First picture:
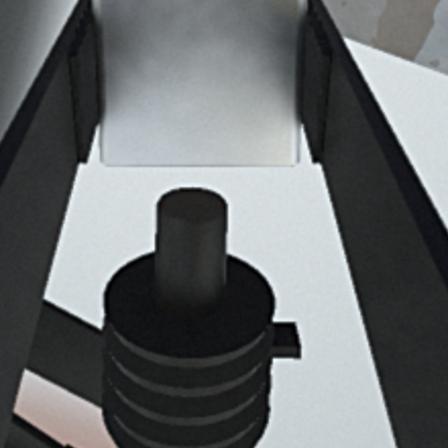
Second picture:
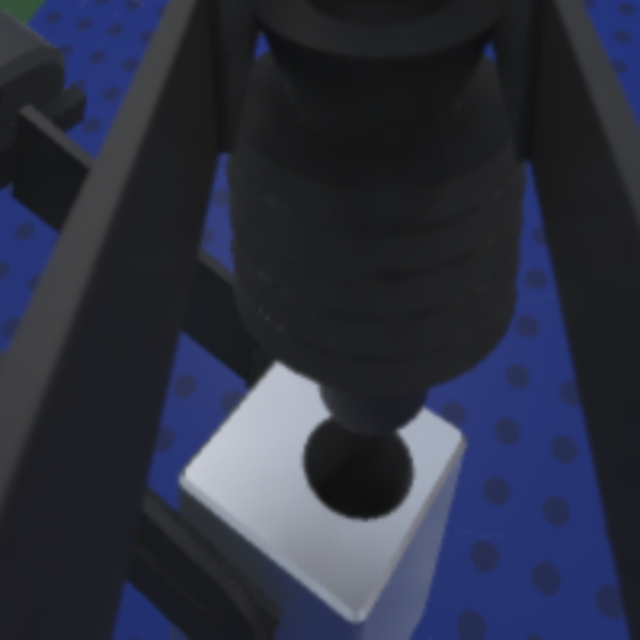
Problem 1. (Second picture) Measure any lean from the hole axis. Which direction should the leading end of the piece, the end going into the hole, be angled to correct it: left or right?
left
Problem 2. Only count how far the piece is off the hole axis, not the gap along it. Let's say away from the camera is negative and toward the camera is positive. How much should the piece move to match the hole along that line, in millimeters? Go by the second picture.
-3.9 mm
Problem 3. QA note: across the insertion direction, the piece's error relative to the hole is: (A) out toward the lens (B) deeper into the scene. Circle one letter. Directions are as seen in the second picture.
A
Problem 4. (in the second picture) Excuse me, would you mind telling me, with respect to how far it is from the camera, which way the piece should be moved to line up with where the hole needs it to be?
Farther from the camera
